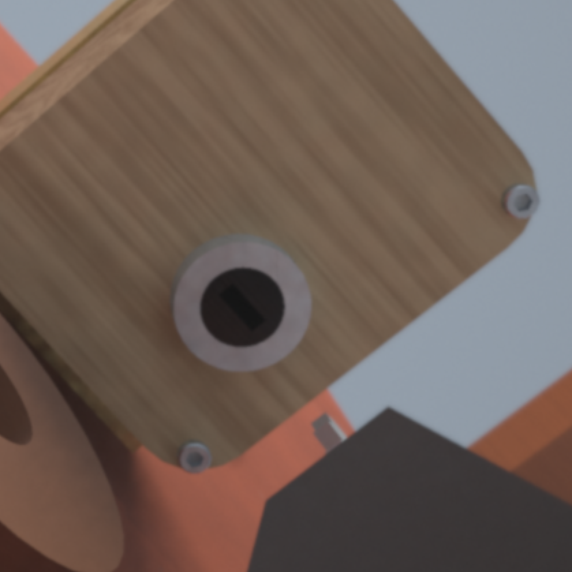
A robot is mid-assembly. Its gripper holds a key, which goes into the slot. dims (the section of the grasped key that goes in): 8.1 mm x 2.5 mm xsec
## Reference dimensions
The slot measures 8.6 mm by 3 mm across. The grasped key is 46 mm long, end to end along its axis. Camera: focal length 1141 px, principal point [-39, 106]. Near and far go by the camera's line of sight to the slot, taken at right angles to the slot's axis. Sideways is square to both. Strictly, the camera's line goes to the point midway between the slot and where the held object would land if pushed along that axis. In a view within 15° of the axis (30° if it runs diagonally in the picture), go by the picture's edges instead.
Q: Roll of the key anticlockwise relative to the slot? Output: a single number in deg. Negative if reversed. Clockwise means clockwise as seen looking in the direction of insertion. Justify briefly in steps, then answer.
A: Across its tip, its midline runs from [316, 429] to [331, 418]
Matched to the slot, that would run from [316, 429] to [331, 418]
So it's rolled about 0°
=> 0
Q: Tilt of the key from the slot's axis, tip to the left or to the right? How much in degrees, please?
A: left, 1°
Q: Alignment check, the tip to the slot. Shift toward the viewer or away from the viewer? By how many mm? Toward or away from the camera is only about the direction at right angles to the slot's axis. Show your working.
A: Tip at [323, 423], slot at [242, 307]
Gap along the axis ≈ 41.3 mm
Pushed straight in, it lands at [258, 311]
Its miss has a component of 11.0 px away from the viewer
Scale that way ≈ 5.73 px/mm
Offset = 11.0 / 5.73 = 1.9 mm
=> toward, 1.9 mm
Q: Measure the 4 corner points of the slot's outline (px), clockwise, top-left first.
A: [218, 294], [232, 283], [266, 320], [251, 331]
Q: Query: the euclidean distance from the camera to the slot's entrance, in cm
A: 19.8 cm
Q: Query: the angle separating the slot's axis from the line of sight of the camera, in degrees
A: 23°
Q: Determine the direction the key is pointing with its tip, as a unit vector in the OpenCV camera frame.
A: [-0.01, -0.24, 0.97]
